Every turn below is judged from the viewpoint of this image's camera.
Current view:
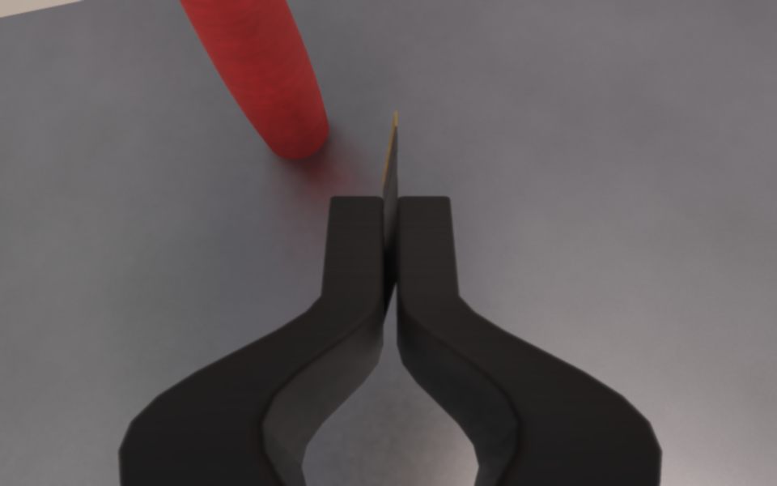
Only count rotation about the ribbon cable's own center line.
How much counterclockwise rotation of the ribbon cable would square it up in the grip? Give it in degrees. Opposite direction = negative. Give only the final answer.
+8
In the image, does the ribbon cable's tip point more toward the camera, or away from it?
Away
